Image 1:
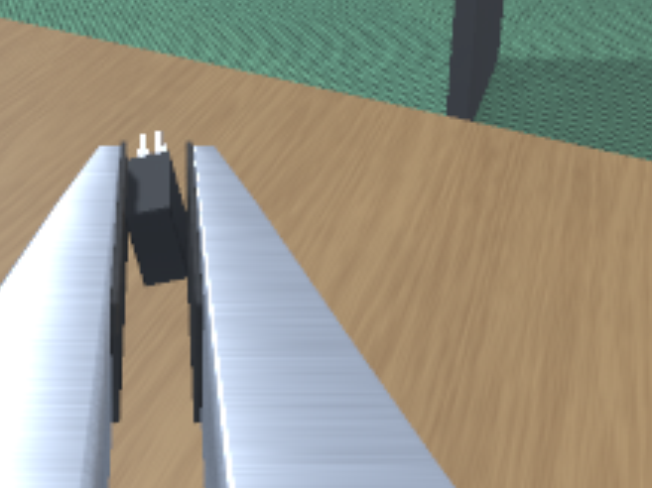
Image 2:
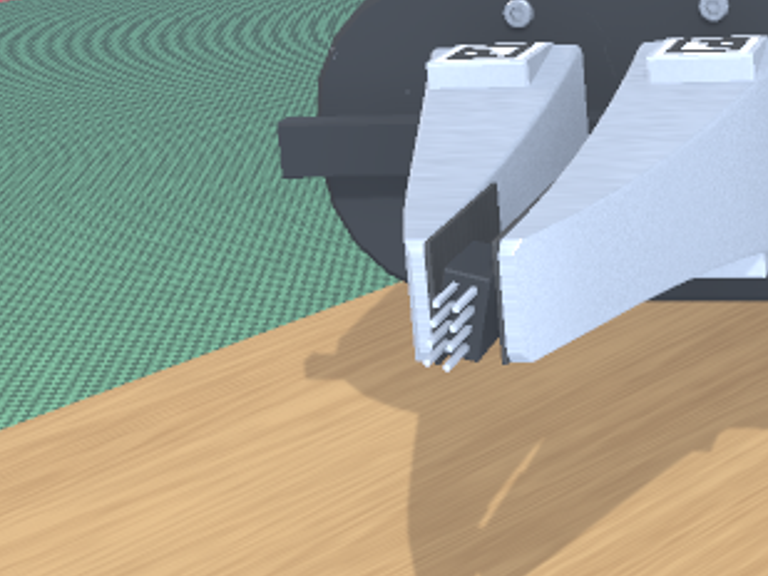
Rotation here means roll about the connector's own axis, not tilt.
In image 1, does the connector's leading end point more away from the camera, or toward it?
Away
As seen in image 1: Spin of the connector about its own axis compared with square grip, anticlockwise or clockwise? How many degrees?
Anticlockwise, 13.7 deg
